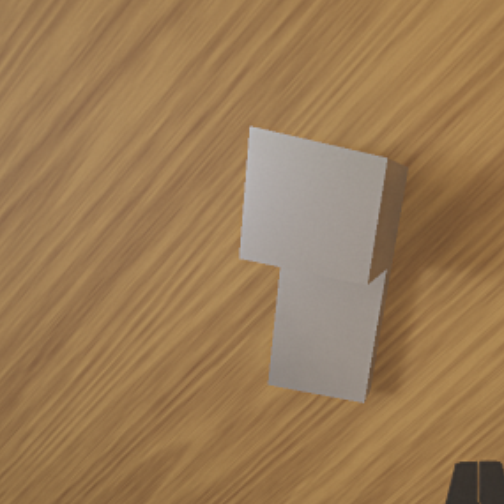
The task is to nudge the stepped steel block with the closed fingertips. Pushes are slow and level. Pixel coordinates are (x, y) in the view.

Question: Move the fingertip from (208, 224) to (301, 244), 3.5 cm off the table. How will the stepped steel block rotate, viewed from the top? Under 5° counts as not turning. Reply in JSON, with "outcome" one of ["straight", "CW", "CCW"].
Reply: {"outcome": "straight"}
